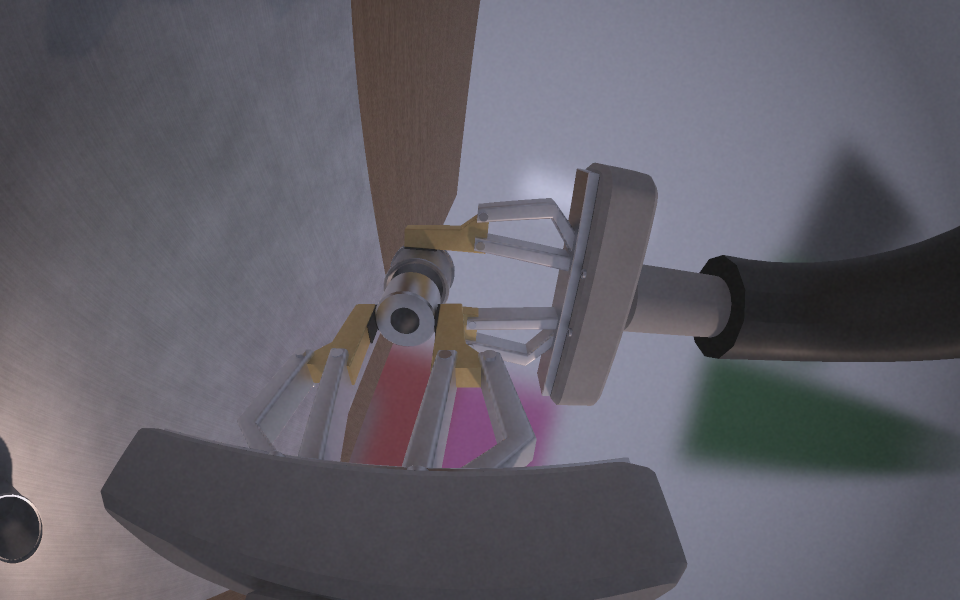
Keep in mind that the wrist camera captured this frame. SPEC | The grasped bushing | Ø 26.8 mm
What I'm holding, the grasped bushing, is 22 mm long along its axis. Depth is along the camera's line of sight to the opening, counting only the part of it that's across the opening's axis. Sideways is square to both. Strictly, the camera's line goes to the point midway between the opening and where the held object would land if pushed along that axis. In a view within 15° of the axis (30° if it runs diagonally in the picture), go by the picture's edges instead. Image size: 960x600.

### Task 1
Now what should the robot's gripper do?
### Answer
It's lined up and straight, so slide it straight in.
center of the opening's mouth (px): (415, 289)
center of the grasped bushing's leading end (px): (412, 298)
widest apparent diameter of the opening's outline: 54 px
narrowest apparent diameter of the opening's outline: 48 px
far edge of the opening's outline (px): (407, 312)
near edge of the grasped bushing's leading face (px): (421, 273)
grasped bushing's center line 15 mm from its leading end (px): (407, 313)
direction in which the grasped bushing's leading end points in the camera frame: [-0.02, -0.43, 0.90]
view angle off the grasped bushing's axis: 27°
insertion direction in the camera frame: [-0.02, -0.43, 0.90]
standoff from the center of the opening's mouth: 0.0101 m
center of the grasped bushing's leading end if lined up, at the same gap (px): (412, 298)
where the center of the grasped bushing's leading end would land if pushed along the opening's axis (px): (415, 289)
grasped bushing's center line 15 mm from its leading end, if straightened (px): (407, 313)
